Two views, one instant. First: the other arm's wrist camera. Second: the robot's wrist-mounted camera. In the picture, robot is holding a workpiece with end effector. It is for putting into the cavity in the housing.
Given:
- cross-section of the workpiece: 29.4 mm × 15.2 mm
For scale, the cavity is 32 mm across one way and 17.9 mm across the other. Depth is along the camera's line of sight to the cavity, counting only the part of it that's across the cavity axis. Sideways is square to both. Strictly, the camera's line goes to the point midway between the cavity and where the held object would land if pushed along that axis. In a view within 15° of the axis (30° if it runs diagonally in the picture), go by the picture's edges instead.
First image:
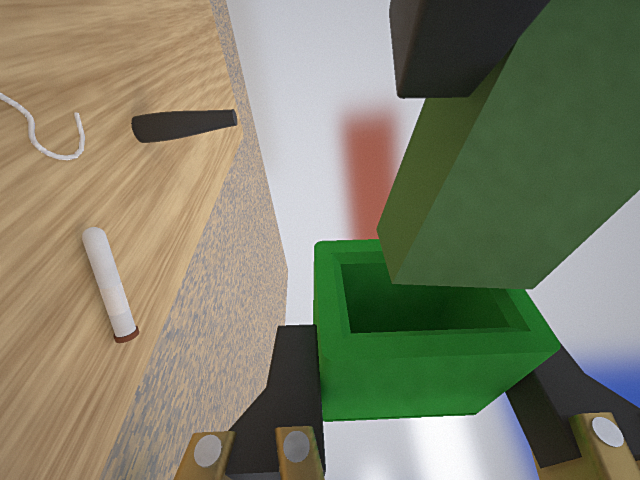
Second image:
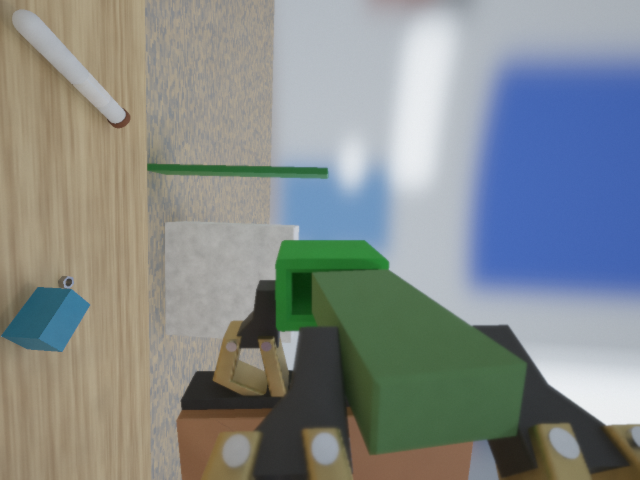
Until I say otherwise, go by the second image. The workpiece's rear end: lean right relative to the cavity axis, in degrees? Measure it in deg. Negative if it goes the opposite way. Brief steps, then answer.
Tip at (349, 289)
50 mm back along its center line: (415, 368)
If it were straight, that would be at (388, 369)
The difference has a component of 26.3 px right
At about 4.61 px/mm, that's 26.3 / 4.61 = 5.7 mm
Its rear end leans asin(5.7 / 50) = 7° that way, so its tip points left
So: 7
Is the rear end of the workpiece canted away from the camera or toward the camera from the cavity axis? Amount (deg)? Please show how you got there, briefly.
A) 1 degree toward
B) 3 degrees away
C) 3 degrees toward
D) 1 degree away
Tip at (349, 289)
50 mm back along its center line: (415, 368)
If it were straight, that would be at (388, 369)
The difference has a component of 9.4 px away from the camera
At about 4.09 px/mm, that's 9.4 / 4.09 = 2.3 mm
Its rear end leans asin(2.3 / 50) = 3° that way, so its tip points toward the camera
So: B
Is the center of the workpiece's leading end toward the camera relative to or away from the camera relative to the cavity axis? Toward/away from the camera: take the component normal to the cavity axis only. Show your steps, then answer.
The second image: tip at (349, 289), cavity at (332, 295)
The first image: tip at (447, 260), cavity at (420, 287)
Let g be the gap along the axis, d the offset away from the second image's camera, and s the offset to the right in the second image
s ≈ 7.3 mm
In the second image it looks -0.4 mm out along the axis: 0.38 g + 0.92 d - 0.07 s = -0.4
In the first image it looks 7.7 mm out along the axis: 0.65 g - 0.44 d + 0.63 s = 7.7
Solving: g = 3.8 mm, d = -1.4 mm
So: Toward
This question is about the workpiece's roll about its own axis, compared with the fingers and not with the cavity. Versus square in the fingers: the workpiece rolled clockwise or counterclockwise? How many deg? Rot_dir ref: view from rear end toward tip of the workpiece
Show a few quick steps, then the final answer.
Across its tip, its midline runs from (314, 291) to (384, 287)
Square in the fingers, that would run from (314, 291) to (384, 287)
So it's rolled about 0°
So: 0 degrees
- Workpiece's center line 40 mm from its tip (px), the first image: (590, 47)
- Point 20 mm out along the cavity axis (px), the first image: (450, 216)
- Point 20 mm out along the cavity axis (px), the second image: (338, 318)
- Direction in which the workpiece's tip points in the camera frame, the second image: [-0.15, -0.18, 0.97]
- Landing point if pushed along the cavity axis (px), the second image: (348, 286)
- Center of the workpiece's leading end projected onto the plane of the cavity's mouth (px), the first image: (442, 272)
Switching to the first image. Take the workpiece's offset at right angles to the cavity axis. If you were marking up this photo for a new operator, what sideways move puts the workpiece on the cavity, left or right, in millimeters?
Left, 2.8 mm
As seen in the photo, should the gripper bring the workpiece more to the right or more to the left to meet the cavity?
It should bring it more to the left.
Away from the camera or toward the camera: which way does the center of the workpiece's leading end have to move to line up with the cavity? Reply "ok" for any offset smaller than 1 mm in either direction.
Toward
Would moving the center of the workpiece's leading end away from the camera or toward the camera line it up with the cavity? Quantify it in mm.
Toward, 6.9 mm
